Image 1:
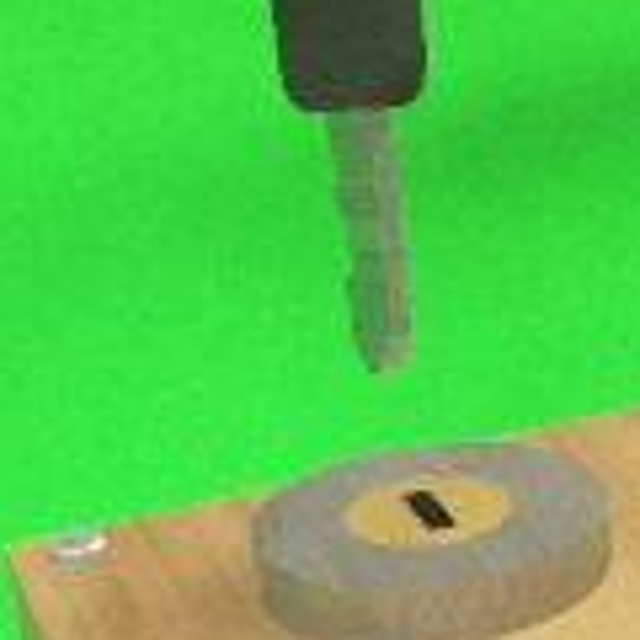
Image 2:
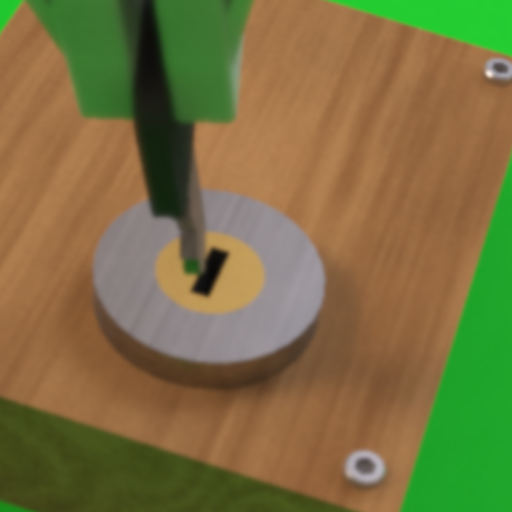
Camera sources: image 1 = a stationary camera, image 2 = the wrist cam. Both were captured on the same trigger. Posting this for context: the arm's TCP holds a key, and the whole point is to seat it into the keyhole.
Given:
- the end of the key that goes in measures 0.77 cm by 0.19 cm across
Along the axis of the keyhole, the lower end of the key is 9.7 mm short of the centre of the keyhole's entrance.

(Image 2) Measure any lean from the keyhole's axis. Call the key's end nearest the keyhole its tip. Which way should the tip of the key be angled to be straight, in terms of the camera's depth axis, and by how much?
Toward the camera, 12°
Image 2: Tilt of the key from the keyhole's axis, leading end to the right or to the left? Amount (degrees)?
right, 8°
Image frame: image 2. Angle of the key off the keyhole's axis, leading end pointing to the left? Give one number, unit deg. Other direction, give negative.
-8
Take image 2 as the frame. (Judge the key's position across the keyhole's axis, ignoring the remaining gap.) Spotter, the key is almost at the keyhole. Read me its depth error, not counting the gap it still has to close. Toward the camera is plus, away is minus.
+7.6 mm
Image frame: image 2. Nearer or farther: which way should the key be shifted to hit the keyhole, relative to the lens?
Farther
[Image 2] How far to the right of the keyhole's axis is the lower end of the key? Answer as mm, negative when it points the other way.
-1.7
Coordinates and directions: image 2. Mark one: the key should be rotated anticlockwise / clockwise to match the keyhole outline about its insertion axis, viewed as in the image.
clockwise
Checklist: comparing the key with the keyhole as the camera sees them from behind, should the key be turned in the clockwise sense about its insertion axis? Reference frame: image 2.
Yes
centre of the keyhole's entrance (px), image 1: (428, 510)
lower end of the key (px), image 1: (383, 370)
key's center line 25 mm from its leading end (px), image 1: (349, 61)
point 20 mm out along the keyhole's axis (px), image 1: (401, 276)
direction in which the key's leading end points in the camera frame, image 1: [0.09, 0.98, 0.20]
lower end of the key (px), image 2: (196, 262)
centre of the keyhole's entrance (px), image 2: (210, 272)
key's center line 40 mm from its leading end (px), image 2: (157, 26)
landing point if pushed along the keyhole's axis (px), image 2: (191, 316)
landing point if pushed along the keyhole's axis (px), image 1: (397, 478)
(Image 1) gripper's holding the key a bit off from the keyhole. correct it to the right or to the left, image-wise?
to the right
